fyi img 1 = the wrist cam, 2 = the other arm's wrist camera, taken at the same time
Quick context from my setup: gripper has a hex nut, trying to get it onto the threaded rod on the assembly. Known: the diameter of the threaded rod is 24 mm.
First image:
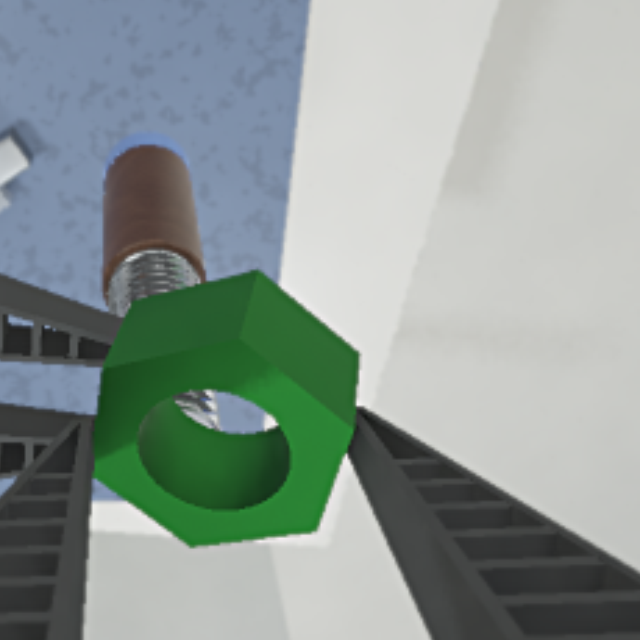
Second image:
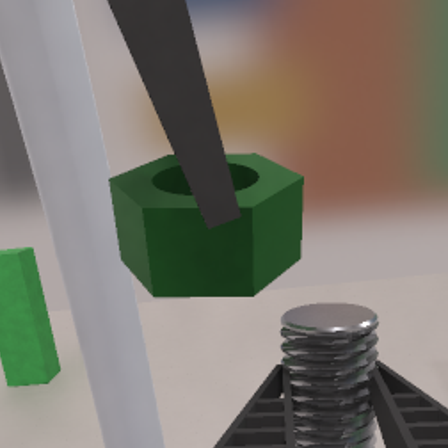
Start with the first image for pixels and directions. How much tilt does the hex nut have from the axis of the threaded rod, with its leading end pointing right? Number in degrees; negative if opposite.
14.5
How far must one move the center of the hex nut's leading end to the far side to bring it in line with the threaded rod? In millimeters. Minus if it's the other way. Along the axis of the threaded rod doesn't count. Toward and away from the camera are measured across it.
25.4
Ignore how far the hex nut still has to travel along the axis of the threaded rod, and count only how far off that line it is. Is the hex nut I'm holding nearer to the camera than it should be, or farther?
It's nearer than it should be.
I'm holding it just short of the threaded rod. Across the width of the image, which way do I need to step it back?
To the left.
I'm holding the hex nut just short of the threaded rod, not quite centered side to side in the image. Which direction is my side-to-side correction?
Leftward.
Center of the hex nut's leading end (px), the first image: (232, 378)
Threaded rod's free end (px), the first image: (165, 450)
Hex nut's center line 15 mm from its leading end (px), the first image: (218, 432)
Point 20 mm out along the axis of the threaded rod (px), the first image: (170, 520)
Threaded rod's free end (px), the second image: (328, 314)
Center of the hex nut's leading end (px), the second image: (210, 260)
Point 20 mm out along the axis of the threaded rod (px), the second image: (327, 229)
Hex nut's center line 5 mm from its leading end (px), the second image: (209, 241)
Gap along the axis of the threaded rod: 13.0 mm
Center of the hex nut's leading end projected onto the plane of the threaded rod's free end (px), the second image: (214, 311)
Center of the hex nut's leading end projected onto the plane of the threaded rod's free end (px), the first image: (225, 337)
